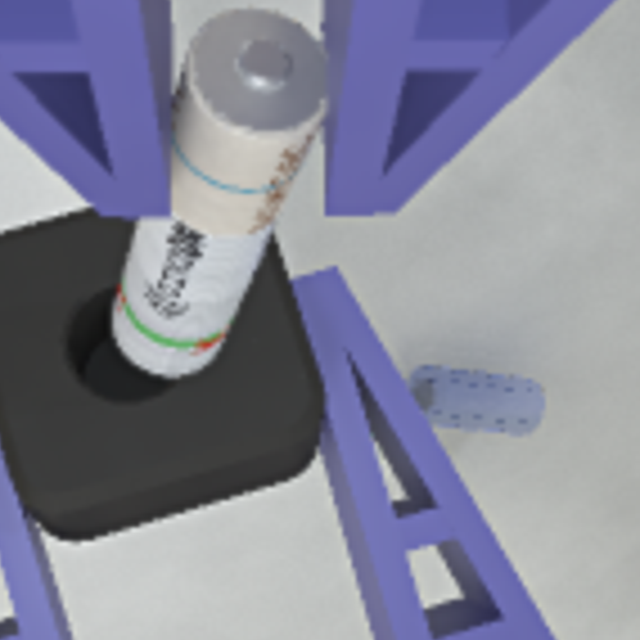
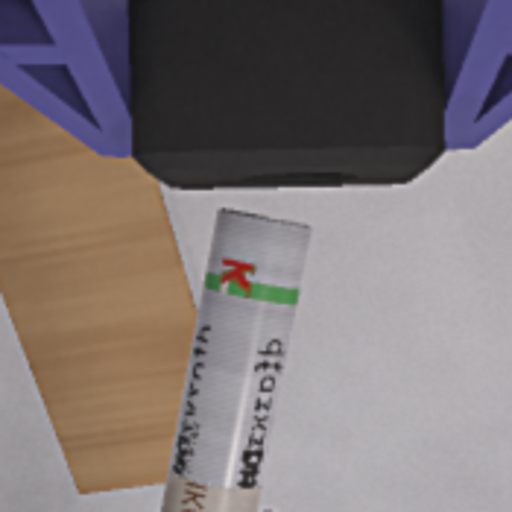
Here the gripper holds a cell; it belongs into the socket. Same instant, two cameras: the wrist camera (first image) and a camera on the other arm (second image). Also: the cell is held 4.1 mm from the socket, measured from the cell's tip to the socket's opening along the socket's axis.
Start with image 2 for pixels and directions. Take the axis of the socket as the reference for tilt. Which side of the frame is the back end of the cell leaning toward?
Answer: Left
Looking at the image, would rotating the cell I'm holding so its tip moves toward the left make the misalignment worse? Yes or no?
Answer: No
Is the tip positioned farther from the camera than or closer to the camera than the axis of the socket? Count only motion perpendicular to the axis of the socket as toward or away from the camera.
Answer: closer
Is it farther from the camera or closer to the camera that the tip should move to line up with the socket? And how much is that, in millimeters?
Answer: 1 mm farther
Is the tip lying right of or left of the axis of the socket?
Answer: left
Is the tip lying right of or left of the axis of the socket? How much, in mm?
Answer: 4 mm left
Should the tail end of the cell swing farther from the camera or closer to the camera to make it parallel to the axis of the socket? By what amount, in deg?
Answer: 2° closer
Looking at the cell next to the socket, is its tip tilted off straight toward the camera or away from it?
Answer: Its tip is tilted off toward the camera.
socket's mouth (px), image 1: (128, 339)
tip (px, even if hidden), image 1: (167, 325)
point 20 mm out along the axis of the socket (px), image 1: (110, 267)
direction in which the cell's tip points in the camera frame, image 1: [-0.21, 0.31, 0.93]
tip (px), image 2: (265, 216)
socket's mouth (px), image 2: (300, 178)
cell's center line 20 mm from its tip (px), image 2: (231, 396)
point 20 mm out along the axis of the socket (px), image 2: (304, 360)
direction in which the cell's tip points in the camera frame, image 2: [0.19, -0.98, -0.07]
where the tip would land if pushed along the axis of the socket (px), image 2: (264, 178)
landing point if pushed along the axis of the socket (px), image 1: (170, 338)
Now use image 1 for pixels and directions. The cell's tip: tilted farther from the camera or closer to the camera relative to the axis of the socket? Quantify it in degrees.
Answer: 3° closer
